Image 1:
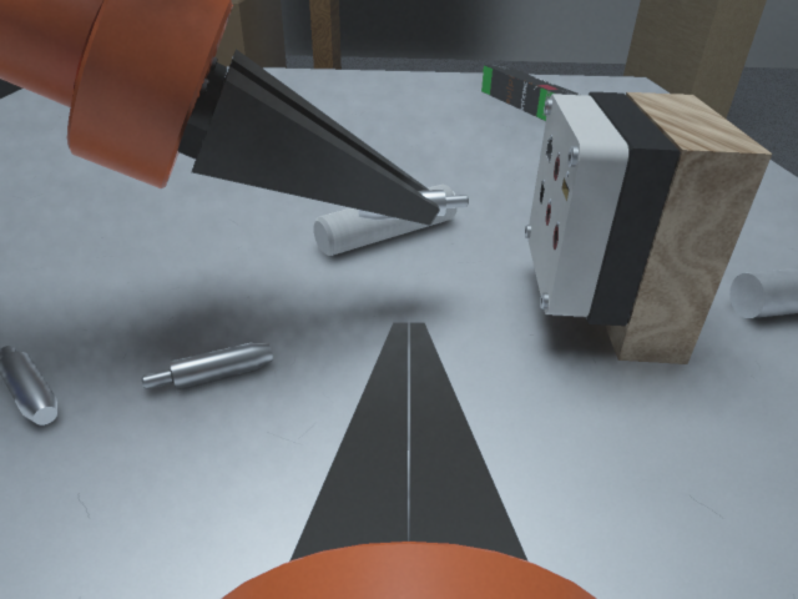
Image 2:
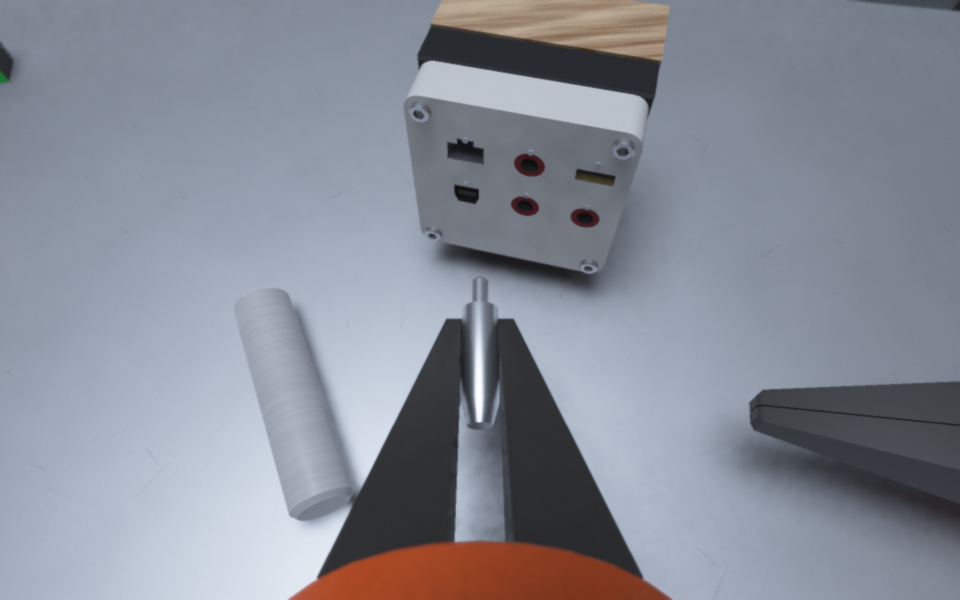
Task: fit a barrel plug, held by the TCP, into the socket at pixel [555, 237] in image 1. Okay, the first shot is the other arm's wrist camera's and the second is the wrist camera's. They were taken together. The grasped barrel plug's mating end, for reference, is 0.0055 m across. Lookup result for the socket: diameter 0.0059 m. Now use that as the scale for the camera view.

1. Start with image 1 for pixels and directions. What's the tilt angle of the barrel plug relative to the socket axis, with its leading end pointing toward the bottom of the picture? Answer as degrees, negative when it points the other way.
-6.9
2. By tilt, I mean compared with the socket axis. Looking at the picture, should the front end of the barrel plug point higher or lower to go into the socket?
lower
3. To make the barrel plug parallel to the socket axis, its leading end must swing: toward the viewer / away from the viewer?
Toward
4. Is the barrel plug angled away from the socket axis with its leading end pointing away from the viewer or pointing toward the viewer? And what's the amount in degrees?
12.6° away
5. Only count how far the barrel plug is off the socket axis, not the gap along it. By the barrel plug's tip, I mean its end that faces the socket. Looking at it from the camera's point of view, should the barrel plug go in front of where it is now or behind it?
front
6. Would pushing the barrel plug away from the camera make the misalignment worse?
Yes
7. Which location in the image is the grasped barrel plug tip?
[467, 200]
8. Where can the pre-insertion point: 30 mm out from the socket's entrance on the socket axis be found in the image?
[479, 233]
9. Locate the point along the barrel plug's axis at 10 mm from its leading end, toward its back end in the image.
[445, 202]
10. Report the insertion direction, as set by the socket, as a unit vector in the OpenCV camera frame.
[1.00, 0.06, -0.04]
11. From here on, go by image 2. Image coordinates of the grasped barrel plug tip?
[479, 280]
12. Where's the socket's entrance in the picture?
[584, 218]
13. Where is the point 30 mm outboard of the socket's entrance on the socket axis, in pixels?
[570, 289]
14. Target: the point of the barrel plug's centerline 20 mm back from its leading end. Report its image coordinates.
[479, 336]
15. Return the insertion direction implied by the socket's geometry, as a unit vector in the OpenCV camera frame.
[0.25, -0.83, 0.49]
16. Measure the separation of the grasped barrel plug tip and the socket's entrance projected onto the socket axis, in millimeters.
34.1
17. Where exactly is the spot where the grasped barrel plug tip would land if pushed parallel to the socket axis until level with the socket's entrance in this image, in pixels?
[504, 200]
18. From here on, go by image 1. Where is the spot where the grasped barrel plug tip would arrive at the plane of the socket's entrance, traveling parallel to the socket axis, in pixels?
[546, 204]
